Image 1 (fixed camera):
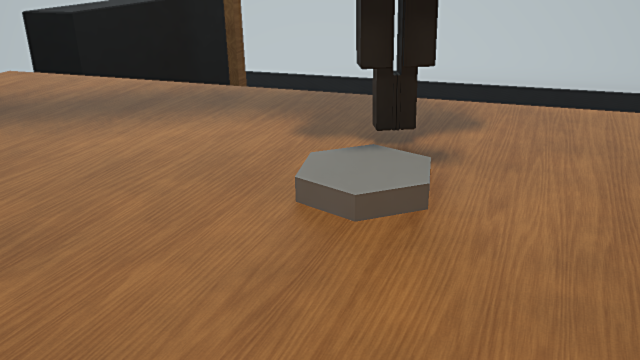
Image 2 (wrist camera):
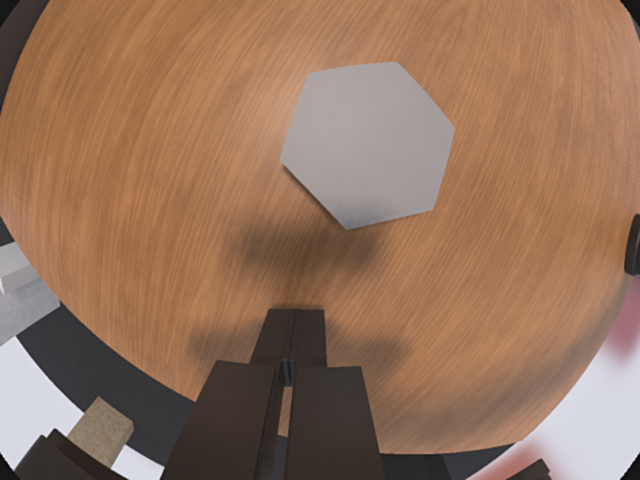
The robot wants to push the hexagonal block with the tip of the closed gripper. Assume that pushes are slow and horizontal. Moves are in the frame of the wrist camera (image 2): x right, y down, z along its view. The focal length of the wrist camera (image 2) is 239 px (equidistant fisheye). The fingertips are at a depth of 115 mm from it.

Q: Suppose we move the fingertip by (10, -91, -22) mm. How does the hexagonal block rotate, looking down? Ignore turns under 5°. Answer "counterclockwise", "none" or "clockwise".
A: clockwise

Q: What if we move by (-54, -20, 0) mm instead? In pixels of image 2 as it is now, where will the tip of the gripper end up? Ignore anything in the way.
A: (197, 278)

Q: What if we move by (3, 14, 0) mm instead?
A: (303, 345)
